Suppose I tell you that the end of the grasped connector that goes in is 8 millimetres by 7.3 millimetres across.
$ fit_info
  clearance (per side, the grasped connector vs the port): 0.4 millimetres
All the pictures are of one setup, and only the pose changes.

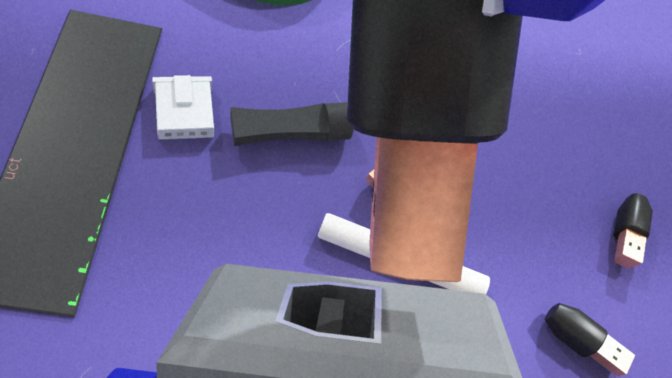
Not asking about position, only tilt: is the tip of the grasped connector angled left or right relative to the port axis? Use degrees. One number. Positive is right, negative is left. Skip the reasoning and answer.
3
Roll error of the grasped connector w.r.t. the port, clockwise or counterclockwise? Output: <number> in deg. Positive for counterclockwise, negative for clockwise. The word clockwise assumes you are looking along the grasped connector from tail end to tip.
3
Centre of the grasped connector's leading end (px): (411, 260)
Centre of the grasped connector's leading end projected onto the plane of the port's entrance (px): (403, 318)

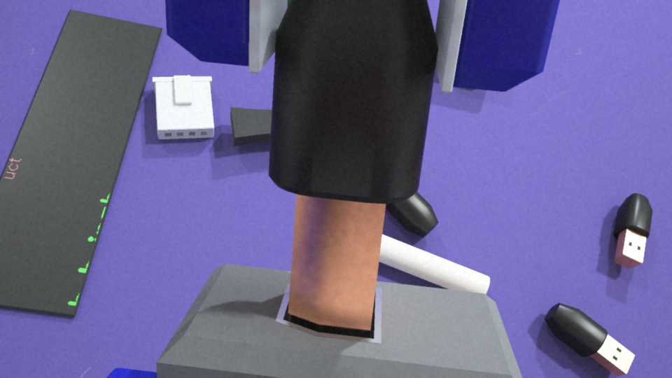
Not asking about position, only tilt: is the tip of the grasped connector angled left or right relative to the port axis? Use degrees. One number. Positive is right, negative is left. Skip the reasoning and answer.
0
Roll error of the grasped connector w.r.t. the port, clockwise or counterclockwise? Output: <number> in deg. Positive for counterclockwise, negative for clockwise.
0
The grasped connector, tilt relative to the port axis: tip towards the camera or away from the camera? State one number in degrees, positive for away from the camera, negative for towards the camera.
0
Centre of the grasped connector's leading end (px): (331, 304)
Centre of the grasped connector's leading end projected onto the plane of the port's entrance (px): (331, 307)

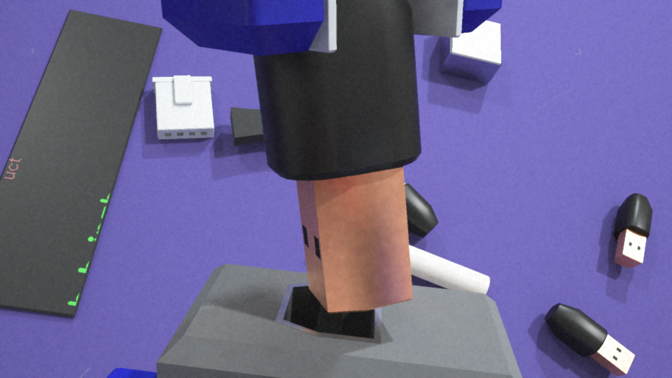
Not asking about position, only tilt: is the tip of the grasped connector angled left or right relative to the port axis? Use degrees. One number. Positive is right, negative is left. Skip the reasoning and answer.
11
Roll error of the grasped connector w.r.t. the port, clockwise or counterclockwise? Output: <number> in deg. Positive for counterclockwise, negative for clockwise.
24
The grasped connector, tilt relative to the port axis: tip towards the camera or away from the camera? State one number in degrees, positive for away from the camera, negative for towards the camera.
-4
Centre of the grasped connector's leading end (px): (356, 293)
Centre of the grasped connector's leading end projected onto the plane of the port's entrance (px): (354, 314)

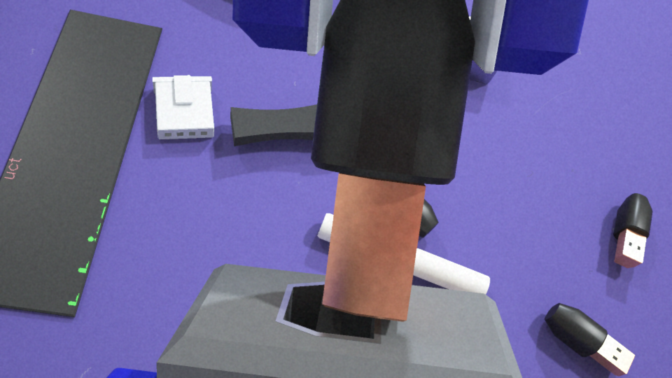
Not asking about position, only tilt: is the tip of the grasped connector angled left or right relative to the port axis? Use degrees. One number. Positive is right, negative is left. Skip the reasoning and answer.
-1
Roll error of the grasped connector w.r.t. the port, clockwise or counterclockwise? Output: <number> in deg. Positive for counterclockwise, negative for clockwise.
0
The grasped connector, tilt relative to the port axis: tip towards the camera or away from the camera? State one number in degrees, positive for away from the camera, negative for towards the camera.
-12
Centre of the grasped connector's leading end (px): (363, 302)
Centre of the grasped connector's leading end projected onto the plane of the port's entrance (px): (362, 312)

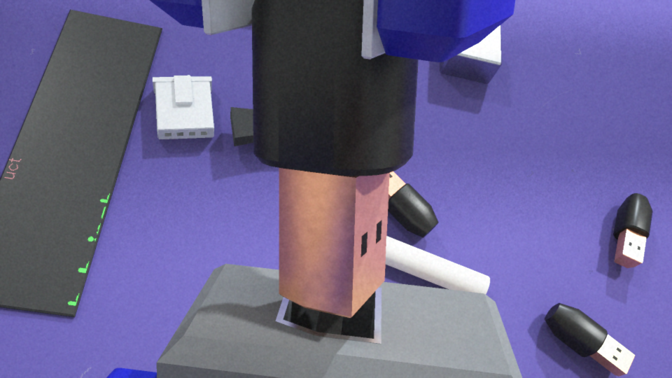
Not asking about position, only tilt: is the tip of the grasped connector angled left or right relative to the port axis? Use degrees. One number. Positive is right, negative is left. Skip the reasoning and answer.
4
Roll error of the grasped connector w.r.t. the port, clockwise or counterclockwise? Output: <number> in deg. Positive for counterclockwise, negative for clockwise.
-19
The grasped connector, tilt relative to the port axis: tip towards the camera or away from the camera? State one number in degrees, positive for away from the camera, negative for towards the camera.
-4
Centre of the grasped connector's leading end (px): (330, 292)
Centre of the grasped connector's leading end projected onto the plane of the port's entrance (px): (328, 316)
